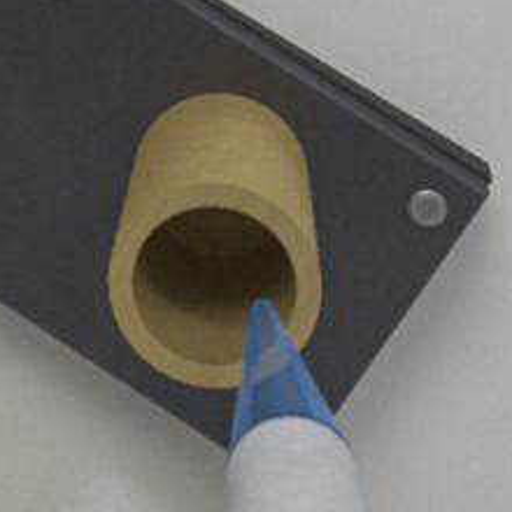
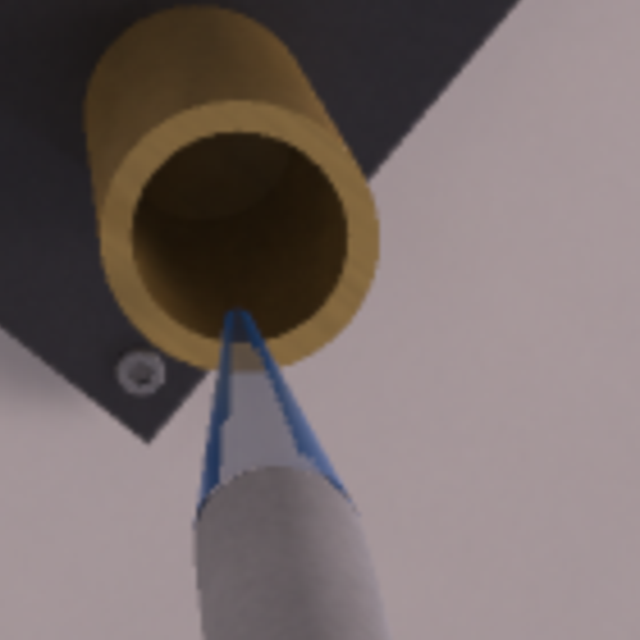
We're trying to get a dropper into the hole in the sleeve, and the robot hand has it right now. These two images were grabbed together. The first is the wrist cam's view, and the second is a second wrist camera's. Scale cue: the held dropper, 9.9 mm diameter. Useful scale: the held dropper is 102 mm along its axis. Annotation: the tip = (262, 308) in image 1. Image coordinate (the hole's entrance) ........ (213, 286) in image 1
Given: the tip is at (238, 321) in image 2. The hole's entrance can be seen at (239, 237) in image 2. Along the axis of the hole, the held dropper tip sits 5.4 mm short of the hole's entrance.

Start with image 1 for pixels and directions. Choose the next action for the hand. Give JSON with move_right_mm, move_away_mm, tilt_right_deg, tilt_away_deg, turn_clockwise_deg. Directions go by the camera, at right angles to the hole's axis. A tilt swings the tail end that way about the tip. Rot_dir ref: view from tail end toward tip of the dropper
{"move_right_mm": -4.7, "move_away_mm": 0.0, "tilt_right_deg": -3, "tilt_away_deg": -1, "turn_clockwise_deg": 0}
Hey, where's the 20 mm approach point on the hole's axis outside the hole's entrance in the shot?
(209, 364)
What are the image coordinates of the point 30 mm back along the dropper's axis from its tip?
(288, 456)
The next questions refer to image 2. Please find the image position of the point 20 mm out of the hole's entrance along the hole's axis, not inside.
(270, 326)
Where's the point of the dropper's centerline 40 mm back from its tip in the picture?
(289, 602)
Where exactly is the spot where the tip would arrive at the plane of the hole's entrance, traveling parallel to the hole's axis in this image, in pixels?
(230, 298)
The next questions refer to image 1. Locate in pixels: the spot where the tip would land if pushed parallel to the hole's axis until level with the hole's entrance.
(261, 289)
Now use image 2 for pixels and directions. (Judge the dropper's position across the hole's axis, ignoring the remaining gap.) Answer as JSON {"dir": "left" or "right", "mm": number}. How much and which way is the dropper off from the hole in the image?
{"dir": "left", "mm": 2}
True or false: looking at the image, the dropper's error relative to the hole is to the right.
False
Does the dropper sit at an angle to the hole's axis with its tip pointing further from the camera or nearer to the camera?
nearer
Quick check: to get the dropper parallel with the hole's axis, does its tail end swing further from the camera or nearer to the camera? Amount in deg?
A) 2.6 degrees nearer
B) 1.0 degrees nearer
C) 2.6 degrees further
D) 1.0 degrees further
A
